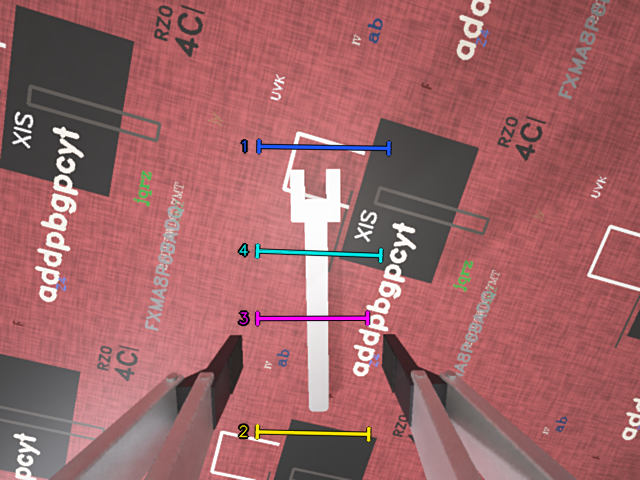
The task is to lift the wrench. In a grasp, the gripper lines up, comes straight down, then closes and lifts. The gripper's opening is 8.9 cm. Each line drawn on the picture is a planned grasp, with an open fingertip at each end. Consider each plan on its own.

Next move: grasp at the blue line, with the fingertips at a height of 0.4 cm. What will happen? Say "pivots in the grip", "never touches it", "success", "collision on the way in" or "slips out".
never touches it

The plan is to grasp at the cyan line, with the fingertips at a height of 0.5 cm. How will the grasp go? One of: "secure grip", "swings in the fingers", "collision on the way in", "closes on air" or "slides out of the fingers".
secure grip
